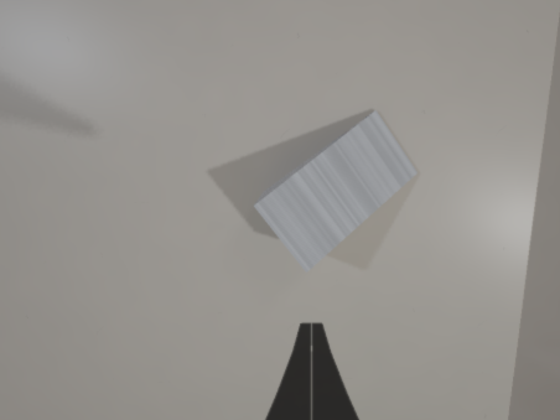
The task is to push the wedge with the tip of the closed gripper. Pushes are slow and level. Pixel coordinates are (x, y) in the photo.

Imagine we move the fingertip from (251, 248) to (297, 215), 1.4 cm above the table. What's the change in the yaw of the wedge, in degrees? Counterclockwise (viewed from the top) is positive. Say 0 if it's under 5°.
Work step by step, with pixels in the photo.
In the photo, it goes mostly right.
The center of mass is at (324, 197).
The push's line passes through the center of mass.
Pushing right, through the center of mass, slides it with almost no turn.
Answer: 0
